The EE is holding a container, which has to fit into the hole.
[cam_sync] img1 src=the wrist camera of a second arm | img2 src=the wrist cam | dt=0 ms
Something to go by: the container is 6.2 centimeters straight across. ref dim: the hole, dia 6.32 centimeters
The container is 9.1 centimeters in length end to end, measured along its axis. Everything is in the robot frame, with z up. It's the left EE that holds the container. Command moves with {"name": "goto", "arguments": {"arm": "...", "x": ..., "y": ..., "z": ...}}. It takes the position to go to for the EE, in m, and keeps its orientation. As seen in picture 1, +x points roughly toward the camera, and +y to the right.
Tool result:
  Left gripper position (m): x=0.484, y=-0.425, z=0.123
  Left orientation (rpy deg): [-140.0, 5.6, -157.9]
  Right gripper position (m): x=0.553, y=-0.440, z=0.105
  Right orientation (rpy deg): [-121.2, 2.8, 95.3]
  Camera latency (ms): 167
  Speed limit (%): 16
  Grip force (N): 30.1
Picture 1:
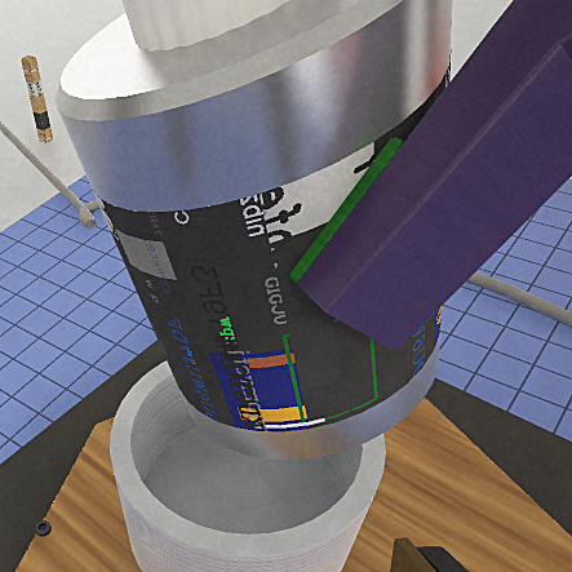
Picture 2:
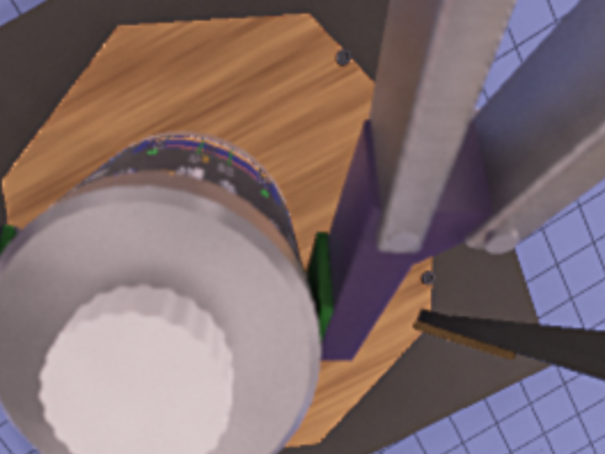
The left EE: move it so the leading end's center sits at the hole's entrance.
{"name": "goto", "arguments": {"arm": "left", "x": 0.491, "y": -0.439, "z": 0.105}}
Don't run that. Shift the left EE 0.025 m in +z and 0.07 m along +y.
{"name": "goto", "arguments": {"arm": "left", "x": 0.484, "y": -0.355, "z": 0.148}}
